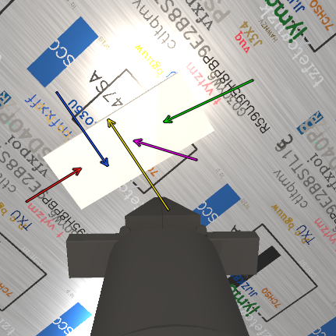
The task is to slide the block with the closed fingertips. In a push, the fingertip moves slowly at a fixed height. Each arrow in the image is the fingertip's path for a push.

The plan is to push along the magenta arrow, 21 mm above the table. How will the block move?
It slides, and turns counterclockwise by about 15° (seen from above).
